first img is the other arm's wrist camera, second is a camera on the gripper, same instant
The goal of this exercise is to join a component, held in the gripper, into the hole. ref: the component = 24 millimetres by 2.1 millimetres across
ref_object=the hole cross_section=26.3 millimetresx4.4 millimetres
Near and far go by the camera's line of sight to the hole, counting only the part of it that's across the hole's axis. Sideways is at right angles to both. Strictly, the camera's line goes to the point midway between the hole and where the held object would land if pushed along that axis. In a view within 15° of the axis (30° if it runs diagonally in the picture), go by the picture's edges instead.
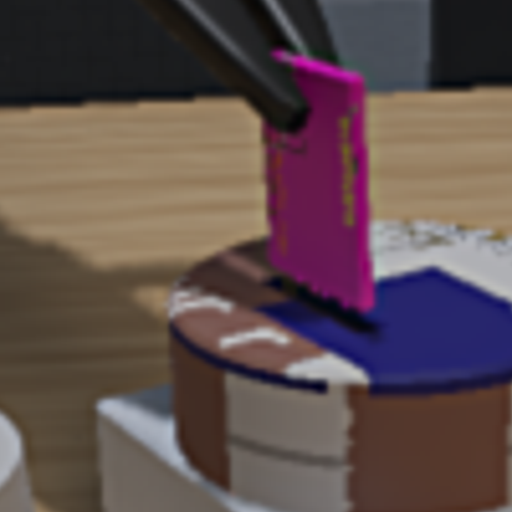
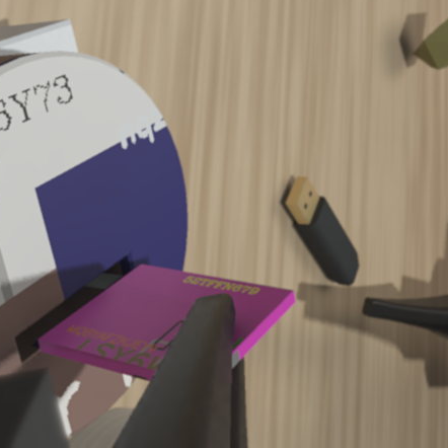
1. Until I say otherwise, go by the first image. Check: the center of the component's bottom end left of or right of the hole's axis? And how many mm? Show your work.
Leading end at x=320, y=286, hole at x=318, y=301
Gap along the axis ≈ 2.4 mm
Pushed straight in, it lands at x=320, y=302
Its miss has a component of 2.4 px right
Scale that way ≈ 7.12 px/mm
Offset = 2.4 / 7.12 = 0.3 mm
Answer: right, 0.3 mm

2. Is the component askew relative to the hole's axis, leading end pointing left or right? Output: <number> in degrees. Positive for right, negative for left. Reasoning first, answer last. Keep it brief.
Leading end at x=320, y=286
30 mm back along its center line: x=309, y=77
If it were straight, that would be at x=318, y=77
The difference has a component of 9.1 px left
At about 7.44 px/mm, that's 9.1 / 7.44 = 1.2 mm
Its tail end leans asin(1.2 / 30) = 2° that way, so its leading end points right
Answer: 2

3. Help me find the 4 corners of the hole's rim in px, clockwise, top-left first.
x=256, y=277, x=282, y=271, x=384, y=326, x=357, y=333

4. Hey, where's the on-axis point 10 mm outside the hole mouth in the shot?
x=317, y=233

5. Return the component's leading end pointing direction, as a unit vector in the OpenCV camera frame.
[0.03, 0.93, 0.36]

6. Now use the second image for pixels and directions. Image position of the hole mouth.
x=81, y=304

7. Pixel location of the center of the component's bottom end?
x=94, y=304

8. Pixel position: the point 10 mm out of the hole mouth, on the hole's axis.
x=125, y=311

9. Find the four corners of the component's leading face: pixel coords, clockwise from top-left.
x=37, y=339, x=140, y=264, x=142, y=274, x=40, y=351

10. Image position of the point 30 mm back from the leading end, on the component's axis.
x=242, y=336

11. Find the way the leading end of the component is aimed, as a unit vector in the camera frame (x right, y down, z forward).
[-0.84, 0.01, 0.53]

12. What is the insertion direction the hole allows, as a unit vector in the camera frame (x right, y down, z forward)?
[-0.85, 0.05, 0.52]

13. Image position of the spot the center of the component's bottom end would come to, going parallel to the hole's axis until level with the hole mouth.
x=83, y=302
